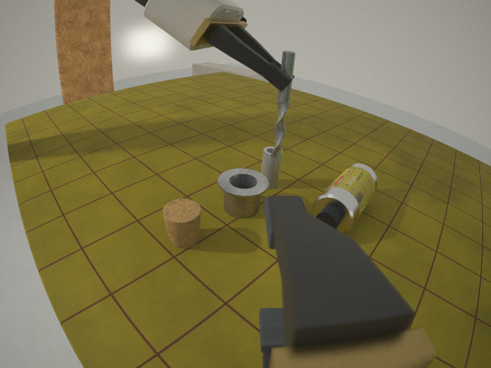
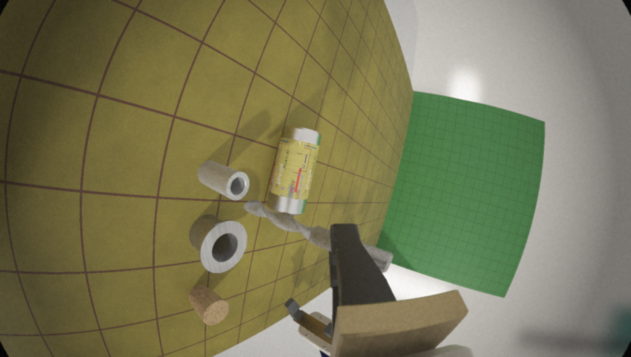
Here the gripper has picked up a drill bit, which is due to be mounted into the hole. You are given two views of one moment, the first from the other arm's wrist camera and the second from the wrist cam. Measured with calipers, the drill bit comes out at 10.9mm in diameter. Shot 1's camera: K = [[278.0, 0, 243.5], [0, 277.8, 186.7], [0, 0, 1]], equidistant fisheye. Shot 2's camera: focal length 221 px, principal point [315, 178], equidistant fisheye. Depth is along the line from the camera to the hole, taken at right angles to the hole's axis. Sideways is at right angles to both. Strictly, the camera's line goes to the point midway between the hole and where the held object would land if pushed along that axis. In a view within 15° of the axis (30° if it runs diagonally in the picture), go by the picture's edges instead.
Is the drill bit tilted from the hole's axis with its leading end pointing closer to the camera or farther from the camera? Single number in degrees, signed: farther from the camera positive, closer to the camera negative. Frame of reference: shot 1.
0

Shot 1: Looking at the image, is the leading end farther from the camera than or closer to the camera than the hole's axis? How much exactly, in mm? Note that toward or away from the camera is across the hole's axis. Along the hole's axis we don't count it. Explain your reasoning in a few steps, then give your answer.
Shot 1: leading end at [275, 157], hole at [272, 150]
Shot 2: leading end at [249, 203], hole at [238, 186]
Let g be the gap along the axis, d the offset away from shot 1's camera, and s the offset to the right in shot 1
s ≈ 3.8 mm
In shot 1 it looks -6.1 mm out along the axis: 0.9 g + 0.43 d = -6.1
In shot 2 it looks 12.0 mm out along the axis: 0.66 g - 0.56 d + 0.5 s = 12.0
Solving: g = 1.2 mm, d = -16.6 mm
Final answer: closer, 16.6 mm

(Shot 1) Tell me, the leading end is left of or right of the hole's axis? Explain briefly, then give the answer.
Leading end at [275, 157], hole at [272, 150]
Gap along the axis ≈ 1.2 mm
Pushed straight in, it lands at [275, 158]
Its miss has a component of 3.8 px right
Scale that way ≈ 1.0 px/mm
Offset = 3.8 / 1.0 = 3.8 mm
Final answer: right
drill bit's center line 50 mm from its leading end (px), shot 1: [282, 108]
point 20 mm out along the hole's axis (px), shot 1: [275, 132]
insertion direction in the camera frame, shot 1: [-0.07, 0.83, 0.55]
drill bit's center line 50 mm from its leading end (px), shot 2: [305, 230]
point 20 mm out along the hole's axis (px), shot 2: [258, 194]
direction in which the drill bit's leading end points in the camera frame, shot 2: [-0.83, -0.24, 0.51]
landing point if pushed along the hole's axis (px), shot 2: [248, 203]
